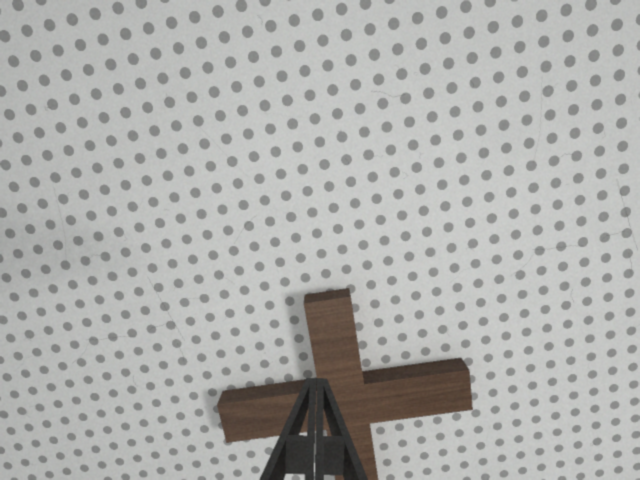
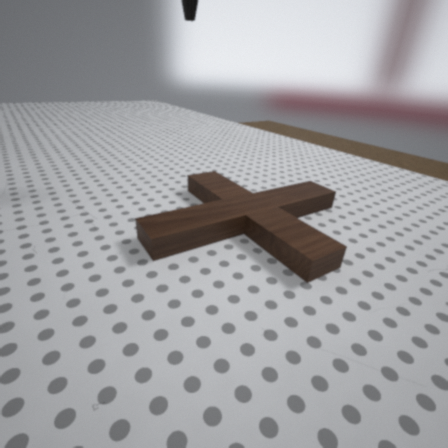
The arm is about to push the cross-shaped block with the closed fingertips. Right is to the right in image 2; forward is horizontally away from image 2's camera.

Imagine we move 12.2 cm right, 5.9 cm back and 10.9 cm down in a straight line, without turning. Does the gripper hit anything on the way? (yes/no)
no
